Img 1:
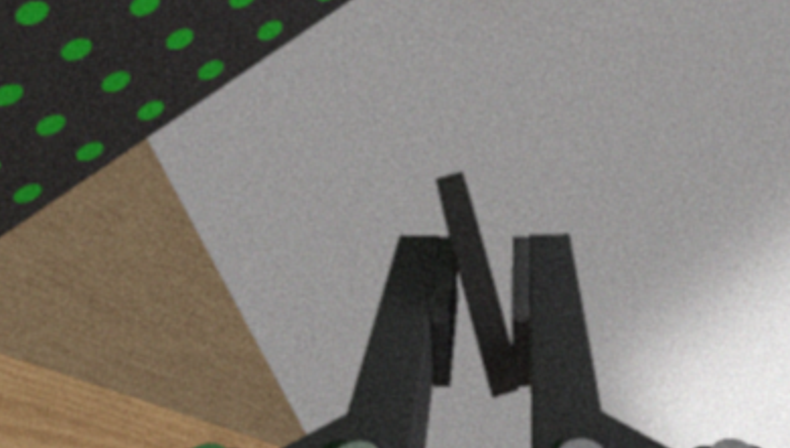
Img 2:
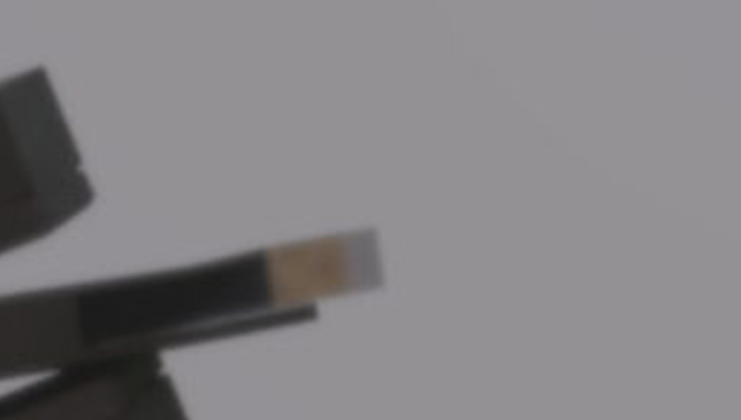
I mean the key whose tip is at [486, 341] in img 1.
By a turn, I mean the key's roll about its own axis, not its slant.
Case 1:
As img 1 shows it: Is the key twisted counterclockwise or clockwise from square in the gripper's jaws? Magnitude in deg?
16° counterclockwise
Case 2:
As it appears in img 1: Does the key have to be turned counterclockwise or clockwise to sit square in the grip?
Clockwise
